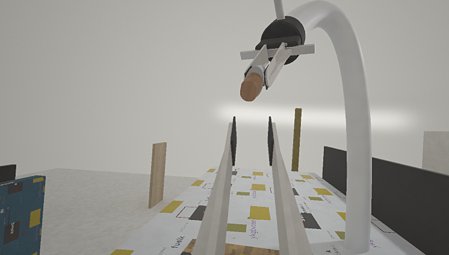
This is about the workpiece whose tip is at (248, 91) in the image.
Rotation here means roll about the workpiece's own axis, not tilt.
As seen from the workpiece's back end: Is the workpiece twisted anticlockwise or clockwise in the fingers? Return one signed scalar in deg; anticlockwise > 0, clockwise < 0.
+21
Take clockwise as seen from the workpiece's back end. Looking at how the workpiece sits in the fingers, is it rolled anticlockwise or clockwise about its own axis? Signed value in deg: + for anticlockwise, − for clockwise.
+21
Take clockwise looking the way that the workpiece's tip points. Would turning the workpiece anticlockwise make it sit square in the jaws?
No
